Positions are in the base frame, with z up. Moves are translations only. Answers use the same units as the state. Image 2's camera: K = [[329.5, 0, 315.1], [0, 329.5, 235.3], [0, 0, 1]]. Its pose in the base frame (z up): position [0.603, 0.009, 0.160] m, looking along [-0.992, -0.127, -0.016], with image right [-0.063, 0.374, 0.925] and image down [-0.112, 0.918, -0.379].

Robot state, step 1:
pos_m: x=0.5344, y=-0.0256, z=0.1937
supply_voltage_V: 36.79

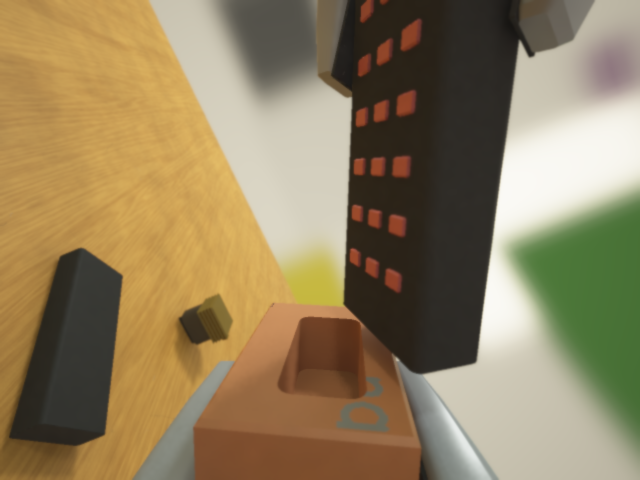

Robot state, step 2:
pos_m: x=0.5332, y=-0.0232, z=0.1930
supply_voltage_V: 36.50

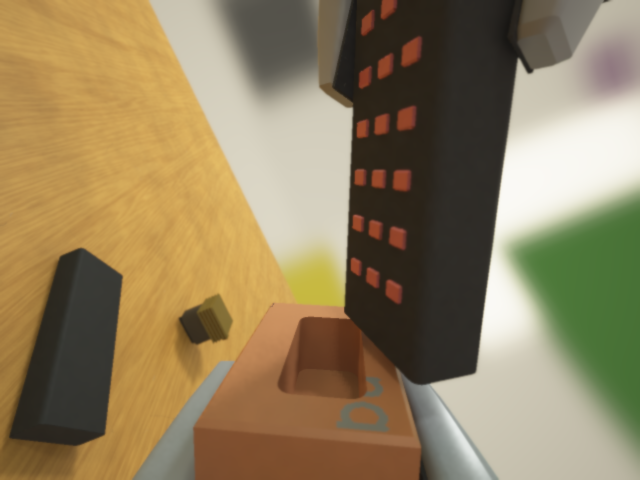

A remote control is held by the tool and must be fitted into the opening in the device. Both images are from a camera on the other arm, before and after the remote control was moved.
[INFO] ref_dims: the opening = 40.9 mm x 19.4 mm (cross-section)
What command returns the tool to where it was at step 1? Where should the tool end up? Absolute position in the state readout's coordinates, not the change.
x=0.5344, y=-0.0256, z=0.1937
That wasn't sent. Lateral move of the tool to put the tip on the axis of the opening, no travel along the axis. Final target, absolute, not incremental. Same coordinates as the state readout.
x=0.5344, y=-0.0308, z=0.1754
